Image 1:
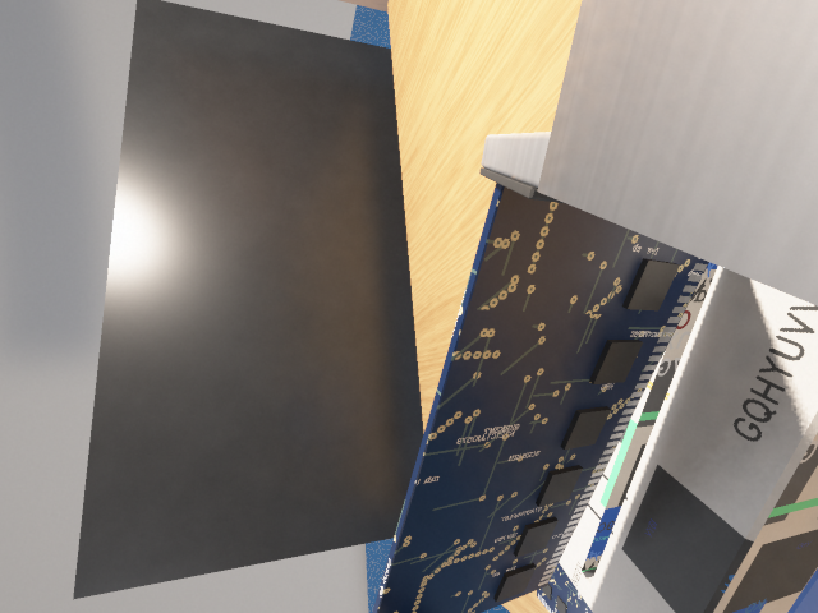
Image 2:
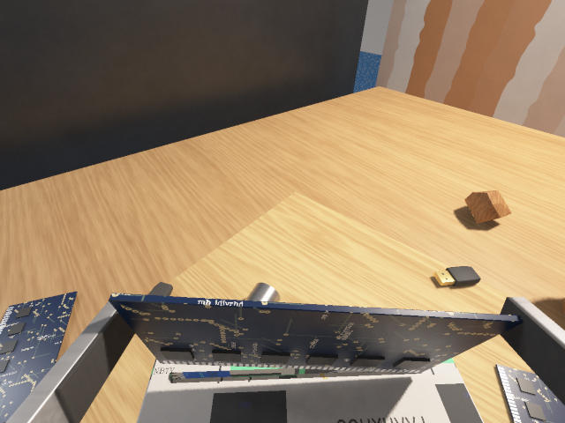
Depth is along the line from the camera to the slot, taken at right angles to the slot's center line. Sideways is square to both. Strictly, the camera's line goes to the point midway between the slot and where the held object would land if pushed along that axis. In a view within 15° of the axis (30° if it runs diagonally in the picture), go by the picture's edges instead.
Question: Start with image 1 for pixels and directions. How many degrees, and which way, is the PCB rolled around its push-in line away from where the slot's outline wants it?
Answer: 2° clockwise.

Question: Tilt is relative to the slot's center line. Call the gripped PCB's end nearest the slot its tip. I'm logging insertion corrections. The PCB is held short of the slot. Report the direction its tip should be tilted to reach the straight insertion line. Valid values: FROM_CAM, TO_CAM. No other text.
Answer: TO_CAM

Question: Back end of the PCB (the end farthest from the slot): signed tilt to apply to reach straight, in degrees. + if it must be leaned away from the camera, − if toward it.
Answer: 10°

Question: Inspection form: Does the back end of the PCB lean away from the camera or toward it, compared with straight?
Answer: The back end leans 10° toward the camera.

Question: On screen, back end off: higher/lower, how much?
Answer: Lower, 2°

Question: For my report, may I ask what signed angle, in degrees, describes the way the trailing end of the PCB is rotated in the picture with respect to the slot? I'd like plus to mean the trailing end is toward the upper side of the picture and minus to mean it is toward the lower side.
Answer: -2°

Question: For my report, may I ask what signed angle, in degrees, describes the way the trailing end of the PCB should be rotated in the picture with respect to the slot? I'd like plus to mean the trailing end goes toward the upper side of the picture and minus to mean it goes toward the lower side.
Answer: +2°

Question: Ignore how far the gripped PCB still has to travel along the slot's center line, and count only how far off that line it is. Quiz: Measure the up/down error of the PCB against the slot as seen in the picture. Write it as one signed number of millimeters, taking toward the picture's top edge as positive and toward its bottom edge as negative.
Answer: -0.7 mm

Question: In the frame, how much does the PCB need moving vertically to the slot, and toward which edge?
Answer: 0.7 mm, toward the top edge
